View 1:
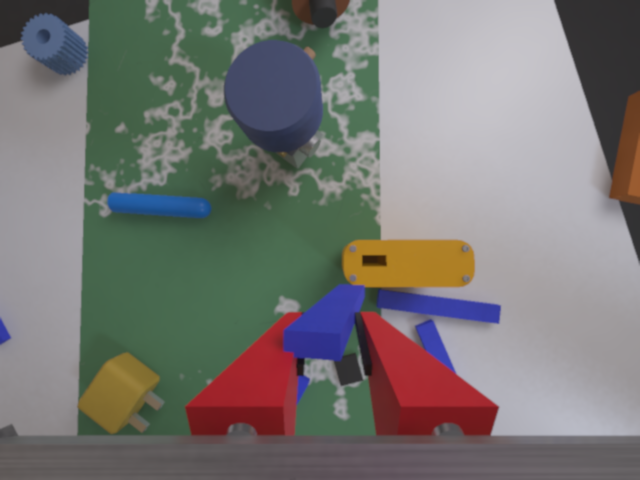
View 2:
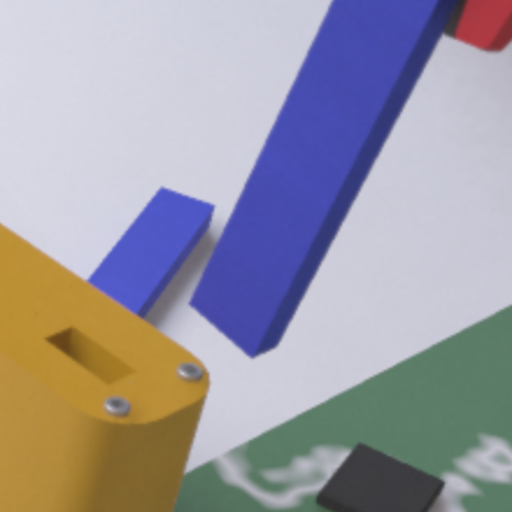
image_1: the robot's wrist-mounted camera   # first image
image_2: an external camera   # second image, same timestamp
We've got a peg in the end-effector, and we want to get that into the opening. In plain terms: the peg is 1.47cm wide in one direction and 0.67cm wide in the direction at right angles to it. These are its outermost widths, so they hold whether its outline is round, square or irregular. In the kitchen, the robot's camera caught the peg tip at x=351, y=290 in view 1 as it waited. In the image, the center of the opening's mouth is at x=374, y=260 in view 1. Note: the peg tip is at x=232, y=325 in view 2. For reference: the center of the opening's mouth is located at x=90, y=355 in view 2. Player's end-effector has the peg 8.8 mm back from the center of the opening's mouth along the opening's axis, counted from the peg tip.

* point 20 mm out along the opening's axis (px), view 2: x=113, y=257
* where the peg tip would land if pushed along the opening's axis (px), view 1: x=351, y=288
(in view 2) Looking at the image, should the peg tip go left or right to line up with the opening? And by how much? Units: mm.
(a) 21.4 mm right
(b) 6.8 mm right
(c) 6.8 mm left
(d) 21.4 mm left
d
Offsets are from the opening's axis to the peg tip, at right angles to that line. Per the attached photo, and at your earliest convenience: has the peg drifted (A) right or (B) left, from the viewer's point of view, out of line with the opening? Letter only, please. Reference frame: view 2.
A
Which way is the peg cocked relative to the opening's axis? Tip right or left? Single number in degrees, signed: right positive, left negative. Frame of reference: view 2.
-7.7
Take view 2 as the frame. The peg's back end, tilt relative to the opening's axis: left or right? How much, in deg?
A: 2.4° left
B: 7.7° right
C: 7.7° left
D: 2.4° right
B
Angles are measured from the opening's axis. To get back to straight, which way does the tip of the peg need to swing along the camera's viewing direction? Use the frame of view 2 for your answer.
Toward the camera
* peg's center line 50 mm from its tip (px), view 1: x=339, y=307
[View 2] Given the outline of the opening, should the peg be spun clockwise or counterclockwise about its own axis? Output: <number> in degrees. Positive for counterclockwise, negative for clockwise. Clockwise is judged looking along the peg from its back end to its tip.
0.0
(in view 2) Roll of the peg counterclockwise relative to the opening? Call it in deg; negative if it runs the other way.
0.0
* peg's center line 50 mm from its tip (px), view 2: x=352, y=85
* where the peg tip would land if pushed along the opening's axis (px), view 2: x=220, y=367
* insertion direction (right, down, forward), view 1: [0.06, 0.04, 1.00]
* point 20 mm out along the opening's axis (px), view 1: x=379, y=262
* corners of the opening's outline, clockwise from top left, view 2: x=43, y=338, x=72, y=326, x=137, y=371, x=108, y=385
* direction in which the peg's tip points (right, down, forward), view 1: [0.22, 0.03, 0.98]
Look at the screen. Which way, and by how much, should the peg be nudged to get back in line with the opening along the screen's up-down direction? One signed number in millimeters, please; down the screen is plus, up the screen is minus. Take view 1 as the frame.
-17.1 mm
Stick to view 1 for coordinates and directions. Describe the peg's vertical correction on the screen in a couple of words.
Move it up
